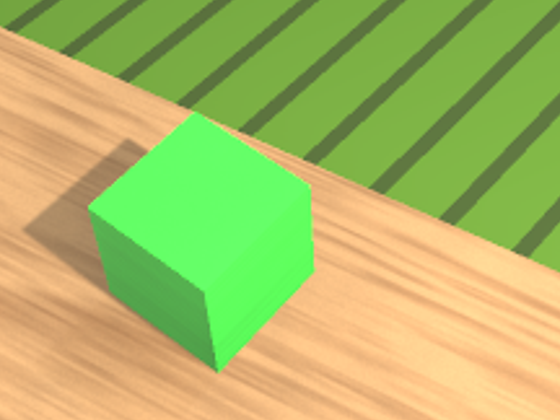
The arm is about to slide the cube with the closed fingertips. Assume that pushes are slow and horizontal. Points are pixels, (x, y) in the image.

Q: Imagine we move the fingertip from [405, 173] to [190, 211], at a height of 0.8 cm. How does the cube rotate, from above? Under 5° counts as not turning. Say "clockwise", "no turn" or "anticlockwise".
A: anticlockwise
